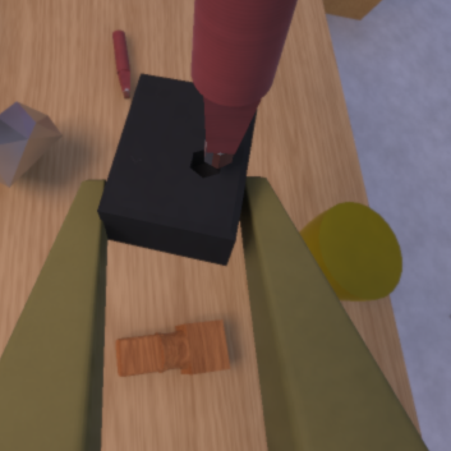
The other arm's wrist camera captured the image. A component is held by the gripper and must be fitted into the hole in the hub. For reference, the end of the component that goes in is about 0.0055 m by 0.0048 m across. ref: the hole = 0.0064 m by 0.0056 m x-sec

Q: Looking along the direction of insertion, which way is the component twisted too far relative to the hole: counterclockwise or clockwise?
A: counterclockwise
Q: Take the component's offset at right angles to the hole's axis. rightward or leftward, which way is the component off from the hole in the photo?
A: rightward
